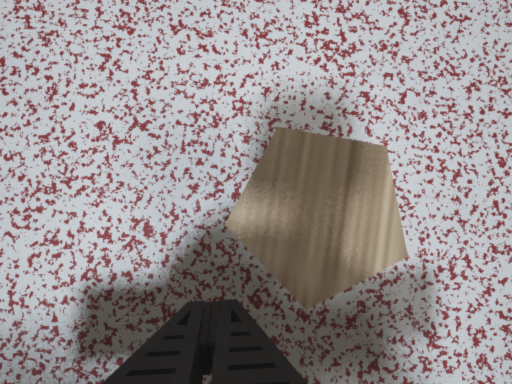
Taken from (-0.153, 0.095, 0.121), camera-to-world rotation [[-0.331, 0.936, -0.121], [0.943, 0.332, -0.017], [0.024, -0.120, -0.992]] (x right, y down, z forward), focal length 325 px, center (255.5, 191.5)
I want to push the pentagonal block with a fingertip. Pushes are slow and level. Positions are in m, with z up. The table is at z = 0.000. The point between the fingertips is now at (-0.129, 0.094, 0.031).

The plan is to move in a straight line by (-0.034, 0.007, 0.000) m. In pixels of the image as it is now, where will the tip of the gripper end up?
(280, 204)

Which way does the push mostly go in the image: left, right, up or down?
up

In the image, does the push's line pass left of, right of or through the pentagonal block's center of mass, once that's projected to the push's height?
Left of it

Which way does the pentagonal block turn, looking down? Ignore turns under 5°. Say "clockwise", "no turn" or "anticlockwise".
clockwise
